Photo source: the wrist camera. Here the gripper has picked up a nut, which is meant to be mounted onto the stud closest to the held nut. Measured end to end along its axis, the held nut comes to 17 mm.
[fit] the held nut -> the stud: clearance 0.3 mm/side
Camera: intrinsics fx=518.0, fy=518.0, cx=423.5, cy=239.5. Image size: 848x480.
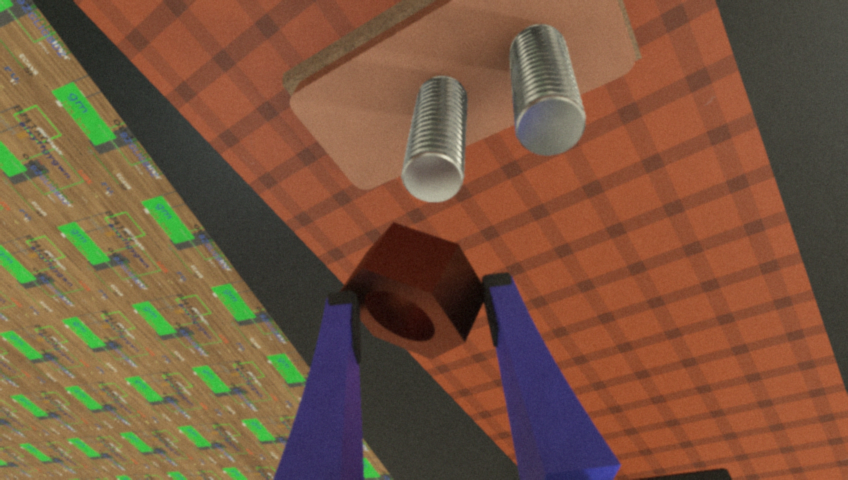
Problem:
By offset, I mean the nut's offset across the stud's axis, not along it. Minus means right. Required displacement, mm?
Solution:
1.4 mm
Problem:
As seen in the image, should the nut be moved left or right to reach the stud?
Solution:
Left
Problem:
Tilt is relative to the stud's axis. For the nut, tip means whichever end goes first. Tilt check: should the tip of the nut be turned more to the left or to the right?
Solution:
left
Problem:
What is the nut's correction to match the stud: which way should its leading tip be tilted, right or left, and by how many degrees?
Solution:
Left, 19 degrees
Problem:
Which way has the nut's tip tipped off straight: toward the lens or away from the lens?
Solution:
Toward the lens, by 7°.
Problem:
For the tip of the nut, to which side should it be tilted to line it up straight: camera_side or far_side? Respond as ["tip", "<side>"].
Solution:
["tip", "far_side"]
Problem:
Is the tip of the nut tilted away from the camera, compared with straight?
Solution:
No
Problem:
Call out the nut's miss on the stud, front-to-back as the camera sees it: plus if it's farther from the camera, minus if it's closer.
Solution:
+8.5 mm
